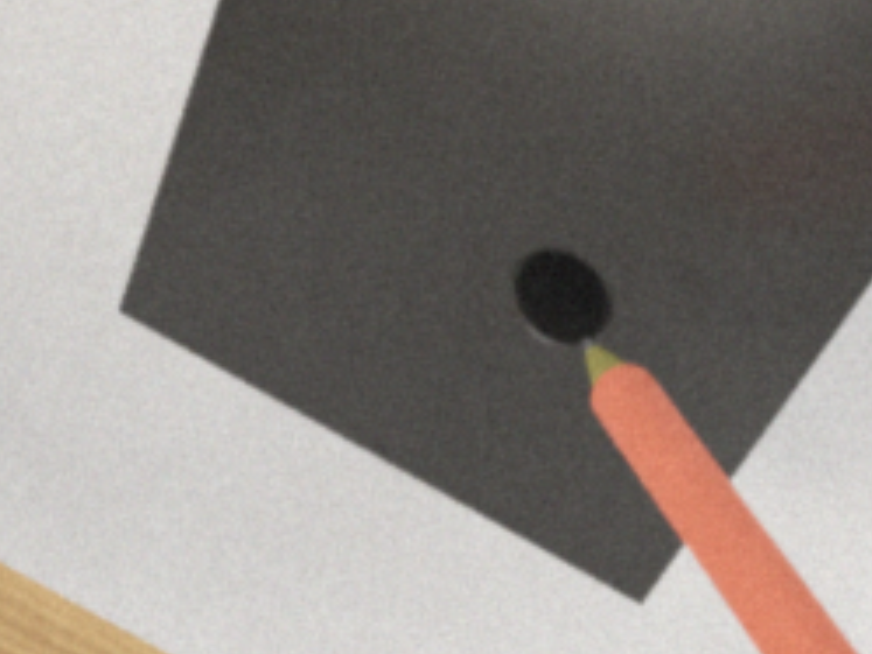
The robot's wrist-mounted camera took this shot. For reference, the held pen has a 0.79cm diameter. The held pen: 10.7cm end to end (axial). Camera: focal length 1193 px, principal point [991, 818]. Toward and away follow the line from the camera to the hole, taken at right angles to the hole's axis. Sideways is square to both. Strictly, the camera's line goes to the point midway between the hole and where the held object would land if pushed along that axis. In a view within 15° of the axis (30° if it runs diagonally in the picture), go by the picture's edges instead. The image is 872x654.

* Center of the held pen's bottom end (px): [585, 342]
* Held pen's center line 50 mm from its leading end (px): [755, 579]
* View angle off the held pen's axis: 32 degrees
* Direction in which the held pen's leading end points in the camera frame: [-0.52, -0.69, 0.50]
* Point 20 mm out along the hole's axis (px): [530, 356]
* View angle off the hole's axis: 25 degrees
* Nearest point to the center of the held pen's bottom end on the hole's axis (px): [510, 393]
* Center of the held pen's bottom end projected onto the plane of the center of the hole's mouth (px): [628, 254]
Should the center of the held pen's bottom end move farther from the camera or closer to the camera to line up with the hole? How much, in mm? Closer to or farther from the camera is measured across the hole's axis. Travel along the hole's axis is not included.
Farther, 11.7 mm
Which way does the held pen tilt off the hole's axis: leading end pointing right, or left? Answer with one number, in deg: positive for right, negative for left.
-28
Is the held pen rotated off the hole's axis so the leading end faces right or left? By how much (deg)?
Left, 28 degrees
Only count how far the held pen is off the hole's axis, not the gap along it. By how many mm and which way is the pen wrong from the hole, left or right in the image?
4.9 mm right
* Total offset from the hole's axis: 12.7 mm
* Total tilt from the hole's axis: 30 degrees
